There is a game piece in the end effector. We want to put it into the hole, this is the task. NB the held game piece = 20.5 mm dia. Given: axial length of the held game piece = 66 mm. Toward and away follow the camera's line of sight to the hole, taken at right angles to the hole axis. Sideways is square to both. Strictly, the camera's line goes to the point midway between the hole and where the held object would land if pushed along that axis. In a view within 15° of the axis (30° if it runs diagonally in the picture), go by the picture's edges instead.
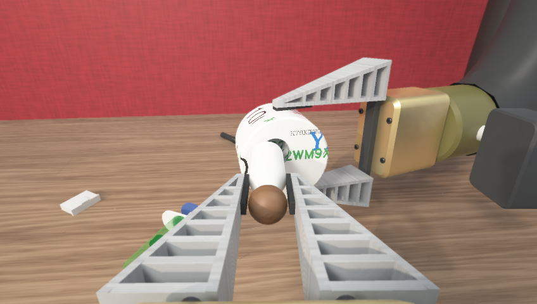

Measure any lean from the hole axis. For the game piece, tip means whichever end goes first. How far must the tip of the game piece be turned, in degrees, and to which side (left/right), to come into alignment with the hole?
9 degrees, left

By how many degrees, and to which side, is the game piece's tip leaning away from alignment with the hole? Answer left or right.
9 degrees, right

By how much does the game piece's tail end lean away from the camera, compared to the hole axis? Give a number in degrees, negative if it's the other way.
-4

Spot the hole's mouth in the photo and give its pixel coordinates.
(274, 153)

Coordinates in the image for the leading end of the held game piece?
(267, 156)

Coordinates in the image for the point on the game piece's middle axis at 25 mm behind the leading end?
(267, 173)

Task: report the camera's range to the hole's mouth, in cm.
18.4 cm

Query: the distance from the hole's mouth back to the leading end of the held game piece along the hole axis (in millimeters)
1.9

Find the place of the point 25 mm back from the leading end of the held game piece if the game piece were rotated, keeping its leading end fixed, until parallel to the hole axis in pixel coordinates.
(275, 173)

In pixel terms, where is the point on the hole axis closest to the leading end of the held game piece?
(275, 154)

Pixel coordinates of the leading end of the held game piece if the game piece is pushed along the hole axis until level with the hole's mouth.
(266, 154)
